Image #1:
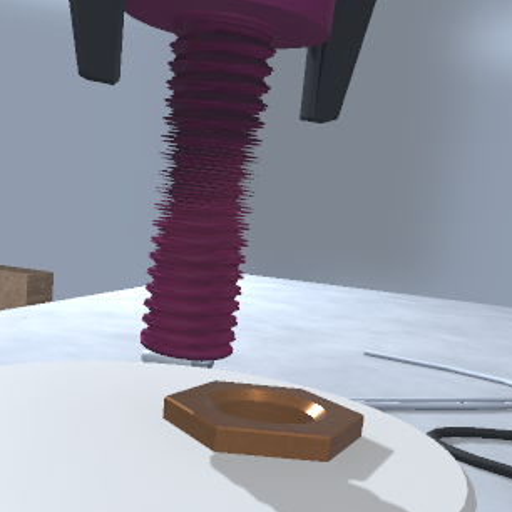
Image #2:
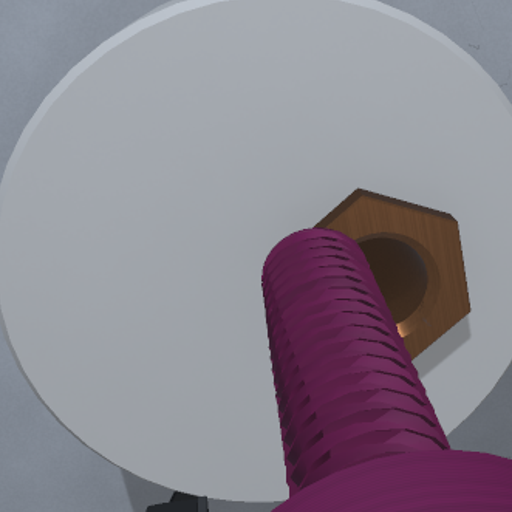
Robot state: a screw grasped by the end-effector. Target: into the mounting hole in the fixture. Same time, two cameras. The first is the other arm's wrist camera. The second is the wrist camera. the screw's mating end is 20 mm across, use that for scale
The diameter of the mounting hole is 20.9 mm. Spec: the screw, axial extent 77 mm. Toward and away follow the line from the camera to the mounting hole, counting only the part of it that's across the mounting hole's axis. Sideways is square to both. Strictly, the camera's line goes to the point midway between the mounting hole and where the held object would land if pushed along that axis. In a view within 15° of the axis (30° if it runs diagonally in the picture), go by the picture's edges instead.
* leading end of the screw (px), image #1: [186, 348]
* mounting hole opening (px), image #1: [265, 405]
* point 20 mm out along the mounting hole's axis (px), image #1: [277, 308]
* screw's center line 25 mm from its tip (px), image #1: [201, 226]
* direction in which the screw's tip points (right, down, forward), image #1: [-0.13, 0.96, 0.26]
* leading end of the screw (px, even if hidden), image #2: [313, 273]
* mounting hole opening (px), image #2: [380, 289]
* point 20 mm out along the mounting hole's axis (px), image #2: [408, 343]
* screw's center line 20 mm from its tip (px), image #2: [332, 340]
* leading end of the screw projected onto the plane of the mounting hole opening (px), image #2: [306, 251]
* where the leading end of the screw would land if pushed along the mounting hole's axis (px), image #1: [182, 392]
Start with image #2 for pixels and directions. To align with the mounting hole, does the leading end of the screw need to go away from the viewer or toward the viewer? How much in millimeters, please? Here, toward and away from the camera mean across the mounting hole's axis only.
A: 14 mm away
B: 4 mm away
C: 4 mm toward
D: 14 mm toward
A
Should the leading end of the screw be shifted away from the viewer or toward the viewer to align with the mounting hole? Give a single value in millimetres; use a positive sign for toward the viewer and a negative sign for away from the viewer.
-14
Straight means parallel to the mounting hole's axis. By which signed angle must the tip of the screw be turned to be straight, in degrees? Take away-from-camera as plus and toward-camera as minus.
+3.7°
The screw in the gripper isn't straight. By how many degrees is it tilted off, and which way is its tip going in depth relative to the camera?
3.7°, tip toward the camera
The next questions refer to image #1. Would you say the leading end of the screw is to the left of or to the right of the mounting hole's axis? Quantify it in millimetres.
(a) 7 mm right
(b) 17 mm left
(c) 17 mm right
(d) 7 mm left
b
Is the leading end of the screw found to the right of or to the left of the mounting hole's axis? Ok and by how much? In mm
17 mm left
